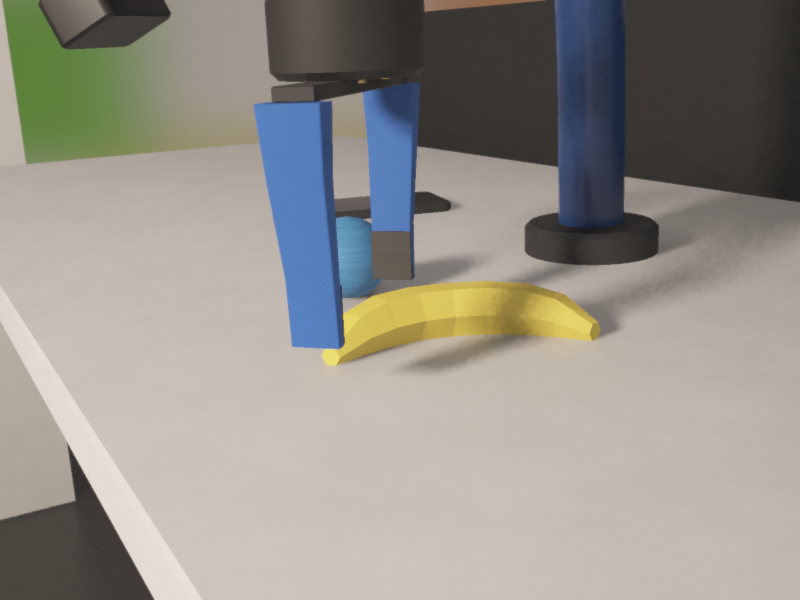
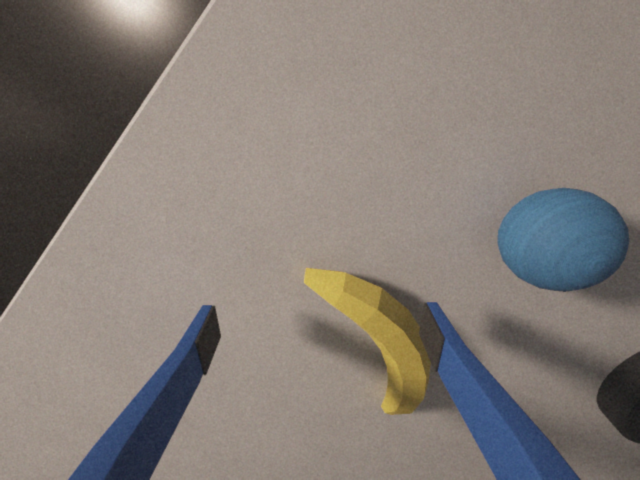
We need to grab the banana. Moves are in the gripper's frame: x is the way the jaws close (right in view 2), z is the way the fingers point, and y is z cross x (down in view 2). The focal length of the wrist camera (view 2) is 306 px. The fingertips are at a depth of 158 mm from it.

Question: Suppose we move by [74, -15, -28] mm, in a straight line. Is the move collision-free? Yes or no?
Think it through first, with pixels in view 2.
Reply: Path of the gripper's tip: [319, 319] to [498, 334]
Height above the table: 26 mm to 54 mm
Nothing is in the way.
Answer: Yes
